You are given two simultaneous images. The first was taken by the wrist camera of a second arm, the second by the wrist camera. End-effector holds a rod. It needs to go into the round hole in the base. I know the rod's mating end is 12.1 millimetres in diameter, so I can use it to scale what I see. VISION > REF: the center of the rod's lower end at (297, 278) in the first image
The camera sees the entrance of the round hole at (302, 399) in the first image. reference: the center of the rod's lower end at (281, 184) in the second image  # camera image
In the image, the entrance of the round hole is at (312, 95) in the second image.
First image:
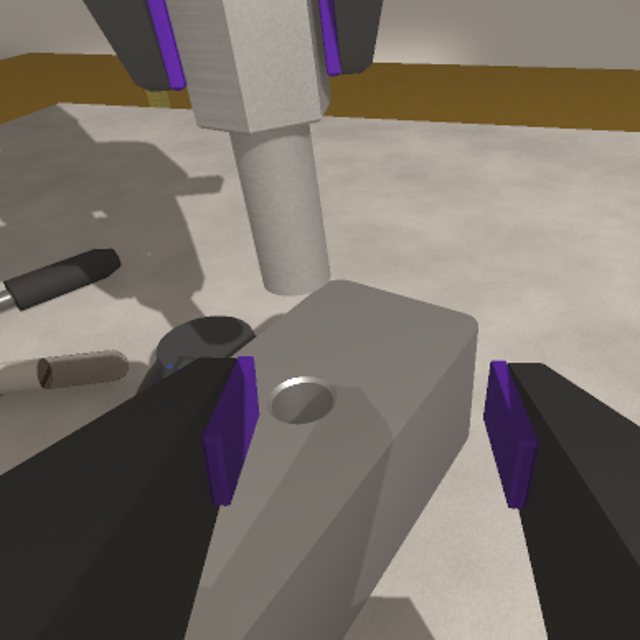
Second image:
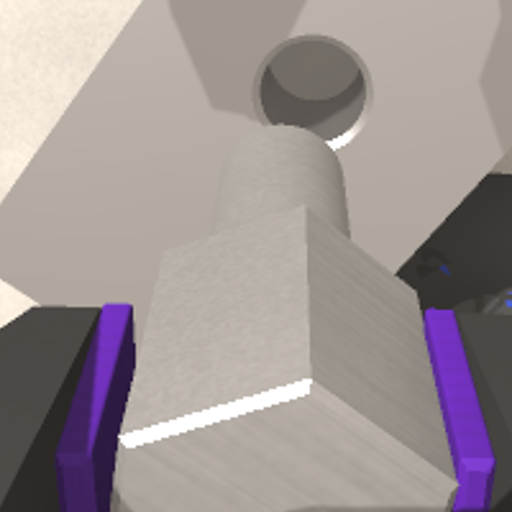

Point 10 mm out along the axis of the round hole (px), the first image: (296, 362)
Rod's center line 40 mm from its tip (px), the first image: (250, 22)
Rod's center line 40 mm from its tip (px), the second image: (277, 429)
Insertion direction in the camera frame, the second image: [0.02, -0.46, 0.89]
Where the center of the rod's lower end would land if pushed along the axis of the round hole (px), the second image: (292, 96)
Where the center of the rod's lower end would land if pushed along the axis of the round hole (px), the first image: (314, 397)
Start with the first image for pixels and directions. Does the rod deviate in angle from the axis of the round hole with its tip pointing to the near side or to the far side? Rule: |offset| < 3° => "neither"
neither
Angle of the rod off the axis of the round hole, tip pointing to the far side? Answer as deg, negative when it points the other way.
-1
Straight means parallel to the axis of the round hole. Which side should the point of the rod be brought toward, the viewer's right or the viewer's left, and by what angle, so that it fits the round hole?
The viewer's left, 2°
